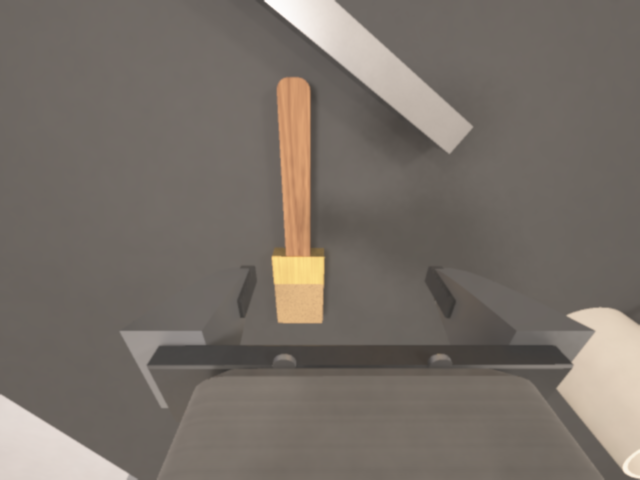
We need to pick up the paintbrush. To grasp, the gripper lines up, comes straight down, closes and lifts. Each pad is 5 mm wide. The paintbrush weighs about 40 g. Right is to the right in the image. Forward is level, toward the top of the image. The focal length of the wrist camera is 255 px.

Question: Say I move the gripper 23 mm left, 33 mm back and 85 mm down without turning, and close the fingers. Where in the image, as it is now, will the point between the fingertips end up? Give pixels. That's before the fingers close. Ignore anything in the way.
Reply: (300, 241)

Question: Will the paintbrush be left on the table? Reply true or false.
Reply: false

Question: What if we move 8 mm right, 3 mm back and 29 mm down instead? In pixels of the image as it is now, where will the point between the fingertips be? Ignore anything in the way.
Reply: (352, 243)
